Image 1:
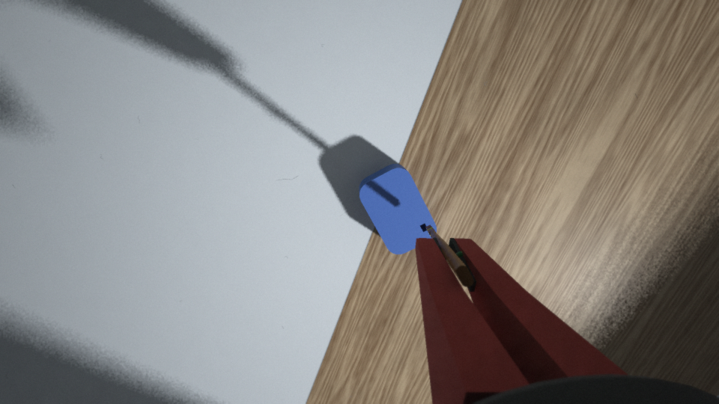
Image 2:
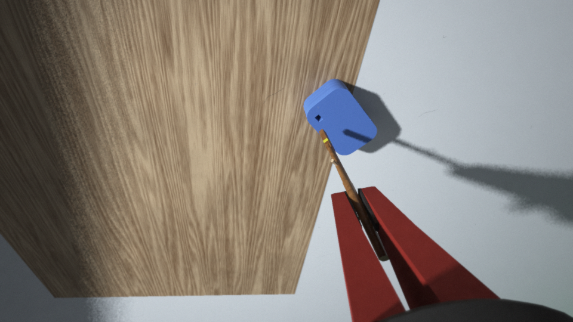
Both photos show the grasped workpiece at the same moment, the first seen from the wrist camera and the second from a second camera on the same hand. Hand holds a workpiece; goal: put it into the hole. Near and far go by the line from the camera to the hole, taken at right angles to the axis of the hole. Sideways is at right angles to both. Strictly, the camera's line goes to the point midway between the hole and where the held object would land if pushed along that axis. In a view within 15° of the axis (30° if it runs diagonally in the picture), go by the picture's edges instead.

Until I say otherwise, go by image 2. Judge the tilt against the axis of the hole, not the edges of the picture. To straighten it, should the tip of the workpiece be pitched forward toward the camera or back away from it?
The tip should be pitched back away from the camera.
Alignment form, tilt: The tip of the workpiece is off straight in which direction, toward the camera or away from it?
The tip is off straight by 10.7° toward the camera.
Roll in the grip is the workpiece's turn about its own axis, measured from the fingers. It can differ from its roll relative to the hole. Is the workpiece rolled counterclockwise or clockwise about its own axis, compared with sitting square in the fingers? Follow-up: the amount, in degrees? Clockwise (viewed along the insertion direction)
Can't tell exactly from this view: somewhere between 19.0° counterclockwise and 54.0° counterclockwise. A closer look or another angle would help.
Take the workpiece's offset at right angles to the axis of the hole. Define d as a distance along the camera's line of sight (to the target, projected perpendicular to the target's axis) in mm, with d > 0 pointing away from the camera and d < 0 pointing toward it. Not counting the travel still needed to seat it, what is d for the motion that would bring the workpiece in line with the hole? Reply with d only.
-3.0
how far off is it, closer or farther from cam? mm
farther, 3.0 mm
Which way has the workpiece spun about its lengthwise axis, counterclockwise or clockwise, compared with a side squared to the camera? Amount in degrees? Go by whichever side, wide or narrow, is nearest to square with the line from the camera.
Can't tell exactly from this view: somewhere between 15.0° clockwise and 27.0° counterclockwise. I'd look again from closer, or from another side.
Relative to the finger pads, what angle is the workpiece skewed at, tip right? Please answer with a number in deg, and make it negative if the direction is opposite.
-6.8
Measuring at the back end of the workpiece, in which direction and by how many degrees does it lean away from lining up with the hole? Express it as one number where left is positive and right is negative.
-4.0°
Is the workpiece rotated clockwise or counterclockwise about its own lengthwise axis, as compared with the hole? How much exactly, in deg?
Can't tell exactly from this view: probably between 29.0° clockwise and 6.0° counterclockwise. I'd look again from closer, or from another side.
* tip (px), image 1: (429, 229)
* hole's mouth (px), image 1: (424, 227)
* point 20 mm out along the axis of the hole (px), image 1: (432, 240)
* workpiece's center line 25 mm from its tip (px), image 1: (436, 238)
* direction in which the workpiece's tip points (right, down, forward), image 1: [0.09, -0.09, 0.99]
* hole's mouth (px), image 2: (318, 118)
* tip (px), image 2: (322, 131)
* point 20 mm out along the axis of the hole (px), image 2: (325, 134)
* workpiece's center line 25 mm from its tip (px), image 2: (336, 160)
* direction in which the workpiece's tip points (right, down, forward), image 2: [-0.21, -0.70, 0.68]
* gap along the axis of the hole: 11.2 mm
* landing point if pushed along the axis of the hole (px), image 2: (318, 122)
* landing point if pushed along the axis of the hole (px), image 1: (425, 222)
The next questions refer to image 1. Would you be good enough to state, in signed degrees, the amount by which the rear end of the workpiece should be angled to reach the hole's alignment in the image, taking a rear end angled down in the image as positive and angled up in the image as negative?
+9.9°
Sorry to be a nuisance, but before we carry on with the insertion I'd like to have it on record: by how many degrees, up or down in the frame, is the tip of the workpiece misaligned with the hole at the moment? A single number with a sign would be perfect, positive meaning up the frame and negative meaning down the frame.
-9.9°
